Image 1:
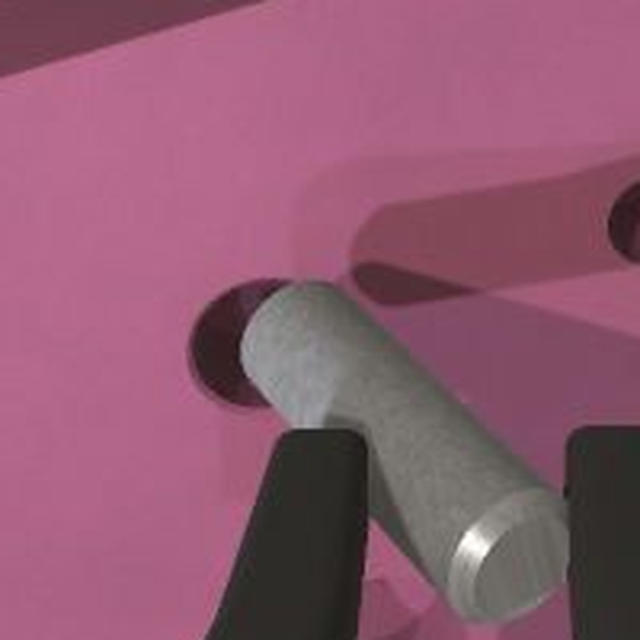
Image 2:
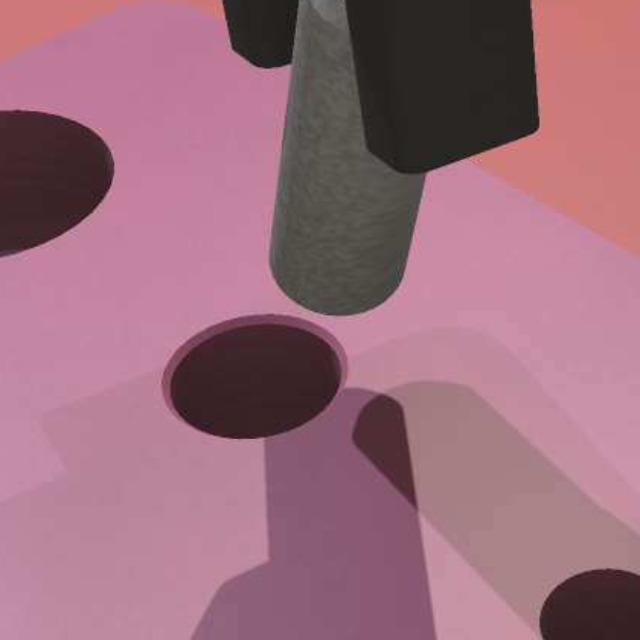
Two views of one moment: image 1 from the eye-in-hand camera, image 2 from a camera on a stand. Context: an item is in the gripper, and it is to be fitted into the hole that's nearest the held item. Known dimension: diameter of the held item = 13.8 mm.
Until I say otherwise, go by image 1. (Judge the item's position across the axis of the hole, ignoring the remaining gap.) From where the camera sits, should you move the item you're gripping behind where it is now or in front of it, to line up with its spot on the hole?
Behind

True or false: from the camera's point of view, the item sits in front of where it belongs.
True

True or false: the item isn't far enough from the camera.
True

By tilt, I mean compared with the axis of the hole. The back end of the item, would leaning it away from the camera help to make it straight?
No

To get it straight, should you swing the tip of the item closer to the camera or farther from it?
farther

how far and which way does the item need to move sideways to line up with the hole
3 mm left

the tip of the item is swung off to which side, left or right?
left

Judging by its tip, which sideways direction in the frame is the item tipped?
Left
